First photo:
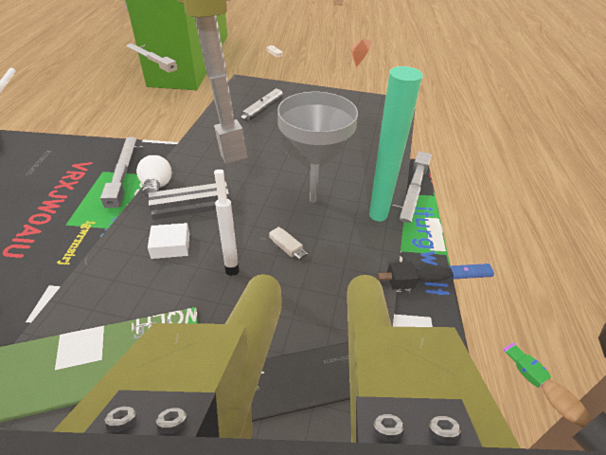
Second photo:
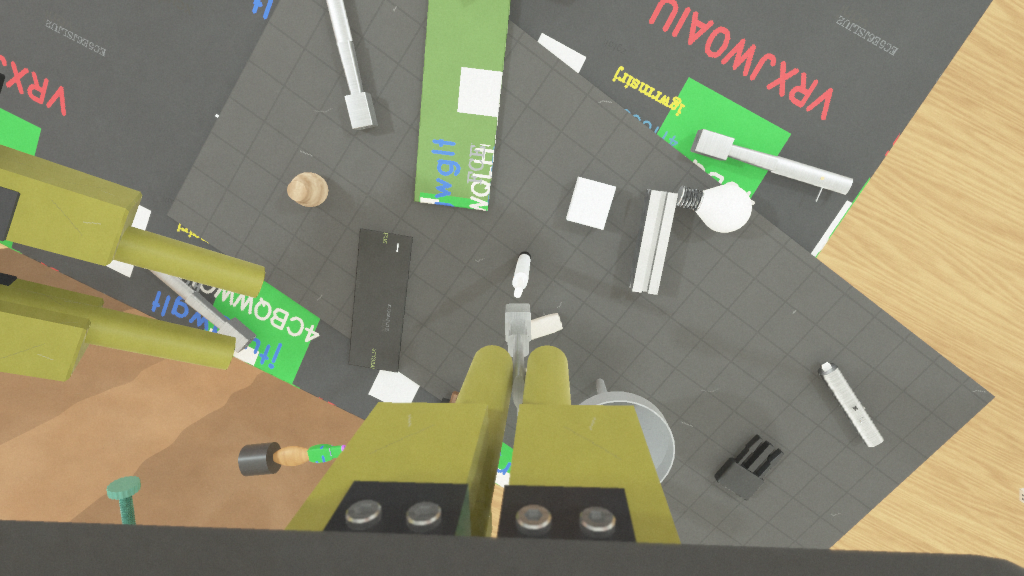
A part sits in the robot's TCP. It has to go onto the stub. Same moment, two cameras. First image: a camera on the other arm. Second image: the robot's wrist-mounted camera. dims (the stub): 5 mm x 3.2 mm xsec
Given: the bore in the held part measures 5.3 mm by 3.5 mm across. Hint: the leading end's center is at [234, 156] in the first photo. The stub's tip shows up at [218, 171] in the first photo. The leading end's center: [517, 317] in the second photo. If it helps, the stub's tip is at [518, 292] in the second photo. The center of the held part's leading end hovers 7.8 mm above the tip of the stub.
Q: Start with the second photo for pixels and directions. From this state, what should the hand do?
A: Tilt the part's rear end 2 degrees left and 5 degrees to the far side, pivoting on its leading end. Turn it 21 degrees clockwise, as seen from its rear end. Shift the part 1.7 mm left and 9.3 mm to the near side. Then push it straight on.

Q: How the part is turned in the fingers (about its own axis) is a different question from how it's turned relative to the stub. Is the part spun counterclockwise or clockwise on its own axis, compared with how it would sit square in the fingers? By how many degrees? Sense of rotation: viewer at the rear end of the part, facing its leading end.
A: 0 degrees

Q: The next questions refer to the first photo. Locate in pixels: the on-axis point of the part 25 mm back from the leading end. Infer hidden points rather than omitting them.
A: [225, 115]

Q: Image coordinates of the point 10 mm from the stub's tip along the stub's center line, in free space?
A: [216, 156]

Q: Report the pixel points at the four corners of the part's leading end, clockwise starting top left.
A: [220, 154], [242, 148], [248, 158], [225, 164]

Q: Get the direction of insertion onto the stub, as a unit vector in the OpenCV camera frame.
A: [-0.03, 0.72, 0.69]

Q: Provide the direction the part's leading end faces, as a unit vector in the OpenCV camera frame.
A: [0.06, 0.73, 0.68]

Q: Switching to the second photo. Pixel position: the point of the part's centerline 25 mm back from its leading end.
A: [518, 330]

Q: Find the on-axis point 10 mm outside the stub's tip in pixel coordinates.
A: [517, 298]

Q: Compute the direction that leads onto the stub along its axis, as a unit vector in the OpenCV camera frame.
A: [0.06, -0.24, 0.97]

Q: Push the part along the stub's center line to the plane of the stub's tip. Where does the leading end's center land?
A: [518, 312]

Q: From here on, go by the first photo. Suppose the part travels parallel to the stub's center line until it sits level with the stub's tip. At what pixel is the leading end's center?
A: [235, 167]
